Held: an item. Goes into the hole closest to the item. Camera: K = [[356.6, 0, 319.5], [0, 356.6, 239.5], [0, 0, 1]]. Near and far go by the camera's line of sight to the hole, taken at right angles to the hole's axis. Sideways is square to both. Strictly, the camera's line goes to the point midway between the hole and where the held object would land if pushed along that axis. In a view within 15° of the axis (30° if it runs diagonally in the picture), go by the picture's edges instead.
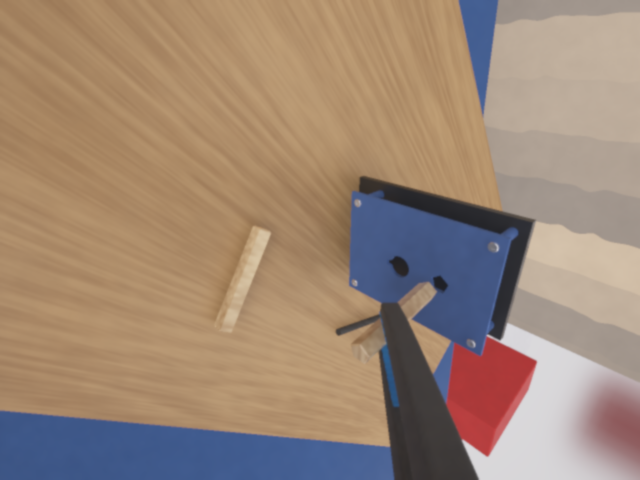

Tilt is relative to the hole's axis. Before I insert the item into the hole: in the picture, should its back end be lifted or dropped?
Lifted
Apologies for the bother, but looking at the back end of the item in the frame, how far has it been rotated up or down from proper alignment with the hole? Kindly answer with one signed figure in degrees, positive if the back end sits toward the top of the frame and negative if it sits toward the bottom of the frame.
-4.3°
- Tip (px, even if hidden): (427, 289)
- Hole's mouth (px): (438, 284)
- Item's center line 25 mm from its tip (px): (400, 315)
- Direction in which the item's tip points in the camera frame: [0.69, -0.38, 0.62]
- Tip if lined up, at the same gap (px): (428, 291)
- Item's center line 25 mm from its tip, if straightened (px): (398, 311)
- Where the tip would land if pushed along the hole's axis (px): (438, 281)
